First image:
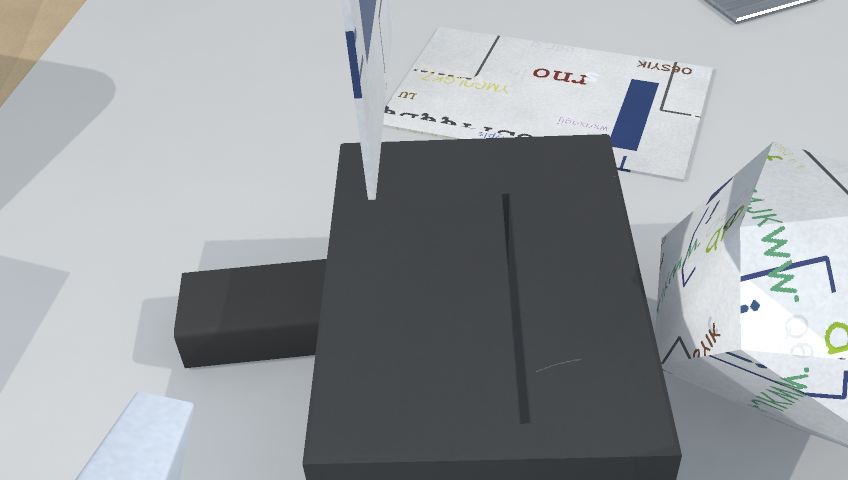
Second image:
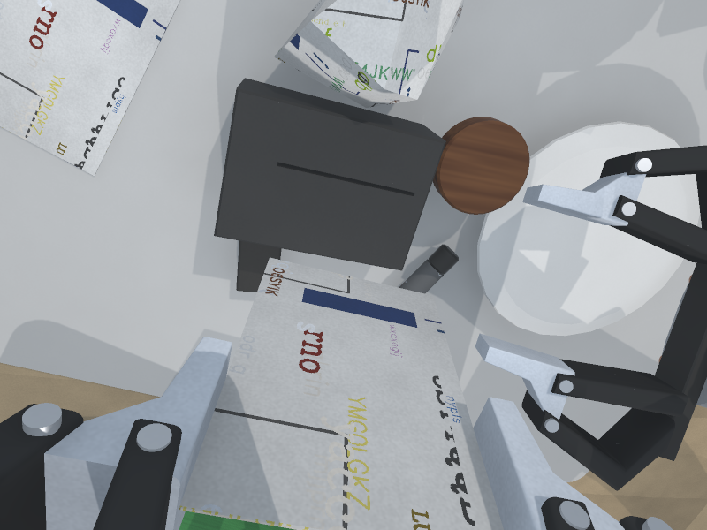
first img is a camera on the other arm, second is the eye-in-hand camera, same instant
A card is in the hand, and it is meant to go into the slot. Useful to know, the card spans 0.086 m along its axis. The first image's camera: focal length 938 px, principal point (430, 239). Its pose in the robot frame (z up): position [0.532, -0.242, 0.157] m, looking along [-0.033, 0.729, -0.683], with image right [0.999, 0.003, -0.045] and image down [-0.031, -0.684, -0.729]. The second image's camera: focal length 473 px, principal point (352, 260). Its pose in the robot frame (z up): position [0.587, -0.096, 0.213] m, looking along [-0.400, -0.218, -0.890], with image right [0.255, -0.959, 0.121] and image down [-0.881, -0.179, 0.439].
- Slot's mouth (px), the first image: (514, 293)
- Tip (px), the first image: (383, 94)
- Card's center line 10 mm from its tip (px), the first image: (375, 29)
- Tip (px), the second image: (352, 277)
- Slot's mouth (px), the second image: (348, 179)
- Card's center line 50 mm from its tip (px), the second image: (352, 383)
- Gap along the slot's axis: 43.6 mm
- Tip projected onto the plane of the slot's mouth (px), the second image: (339, 226)
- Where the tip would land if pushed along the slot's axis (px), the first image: (403, 303)
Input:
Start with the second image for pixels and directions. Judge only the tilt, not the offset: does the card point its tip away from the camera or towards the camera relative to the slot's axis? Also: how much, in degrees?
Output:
Away, 2 deg
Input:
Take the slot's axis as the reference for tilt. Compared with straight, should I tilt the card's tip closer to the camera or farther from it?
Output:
Closer to the camera.
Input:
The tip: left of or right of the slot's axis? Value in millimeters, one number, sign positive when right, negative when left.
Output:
-8.7
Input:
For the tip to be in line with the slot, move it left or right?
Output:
Right
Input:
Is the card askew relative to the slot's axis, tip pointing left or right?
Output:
Right
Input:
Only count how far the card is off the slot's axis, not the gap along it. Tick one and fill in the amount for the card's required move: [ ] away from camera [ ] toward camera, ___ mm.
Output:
Toward camera, 17.5 mm
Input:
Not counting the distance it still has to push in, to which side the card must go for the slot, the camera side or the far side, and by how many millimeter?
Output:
To the camera side, 17.5 mm.
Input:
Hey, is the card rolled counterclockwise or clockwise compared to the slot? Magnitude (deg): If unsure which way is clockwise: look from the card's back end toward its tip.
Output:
0 deg
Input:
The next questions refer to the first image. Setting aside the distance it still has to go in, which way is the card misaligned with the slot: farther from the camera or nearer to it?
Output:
Nearer
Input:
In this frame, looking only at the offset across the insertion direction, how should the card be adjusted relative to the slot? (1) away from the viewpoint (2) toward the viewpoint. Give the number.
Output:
1
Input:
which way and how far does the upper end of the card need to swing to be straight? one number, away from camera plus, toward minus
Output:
-7°
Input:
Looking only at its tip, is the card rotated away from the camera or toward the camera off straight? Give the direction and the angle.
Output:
Toward the camera, 7°
